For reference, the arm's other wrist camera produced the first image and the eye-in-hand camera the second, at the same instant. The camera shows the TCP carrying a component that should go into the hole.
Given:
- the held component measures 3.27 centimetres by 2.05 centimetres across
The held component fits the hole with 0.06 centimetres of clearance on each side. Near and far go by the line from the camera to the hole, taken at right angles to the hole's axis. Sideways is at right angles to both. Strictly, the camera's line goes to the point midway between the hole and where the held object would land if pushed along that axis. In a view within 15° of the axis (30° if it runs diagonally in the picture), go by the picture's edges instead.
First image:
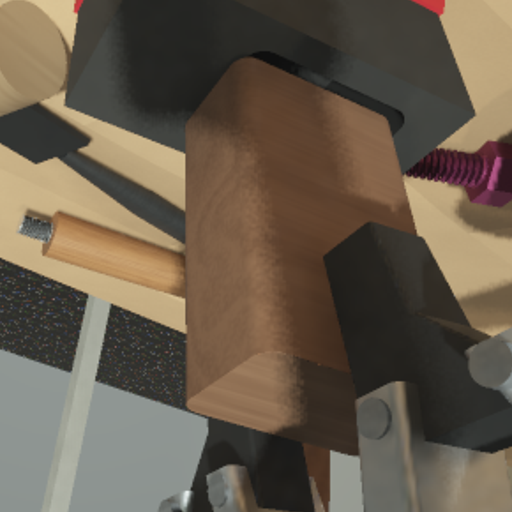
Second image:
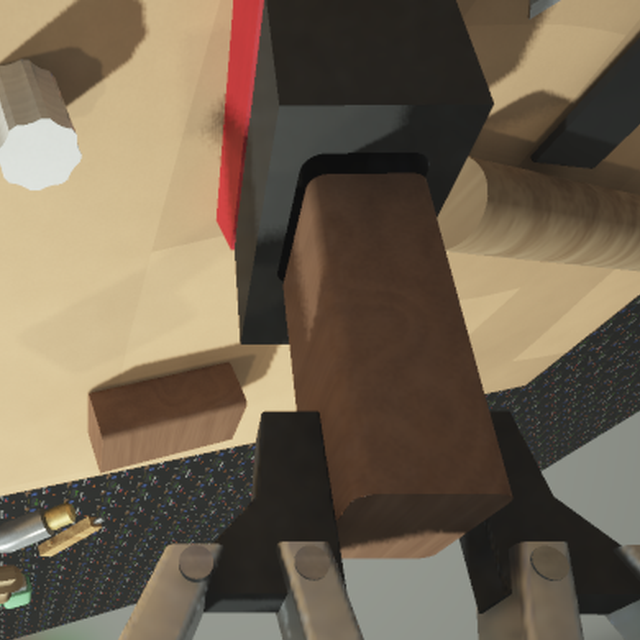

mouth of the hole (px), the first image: (297, 124)
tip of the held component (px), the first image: (284, 127)
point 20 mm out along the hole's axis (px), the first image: (309, 205)
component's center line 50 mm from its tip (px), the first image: (315, 369)
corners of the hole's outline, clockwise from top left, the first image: (255, 44), (414, 117), (331, 189), (187, 130)
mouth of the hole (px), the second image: (345, 226)
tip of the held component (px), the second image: (347, 240)
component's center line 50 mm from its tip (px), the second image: (391, 491)
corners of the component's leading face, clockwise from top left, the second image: (309, 174), (432, 172), (377, 293), (280, 294)
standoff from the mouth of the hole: 1.3 mm
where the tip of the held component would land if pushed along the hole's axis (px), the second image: (346, 235)
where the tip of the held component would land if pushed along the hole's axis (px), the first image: (283, 122)
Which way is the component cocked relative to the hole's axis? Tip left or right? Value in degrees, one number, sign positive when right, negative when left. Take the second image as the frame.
0
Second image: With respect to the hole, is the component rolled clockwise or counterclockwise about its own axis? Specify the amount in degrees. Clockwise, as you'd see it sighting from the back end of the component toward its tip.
0 degrees
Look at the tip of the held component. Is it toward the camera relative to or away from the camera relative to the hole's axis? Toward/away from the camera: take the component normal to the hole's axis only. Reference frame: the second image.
away
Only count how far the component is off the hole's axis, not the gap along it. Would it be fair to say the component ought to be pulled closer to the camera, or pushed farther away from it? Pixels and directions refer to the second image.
pulled
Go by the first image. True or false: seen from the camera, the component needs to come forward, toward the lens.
False
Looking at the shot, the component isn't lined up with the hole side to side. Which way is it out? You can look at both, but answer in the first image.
Left
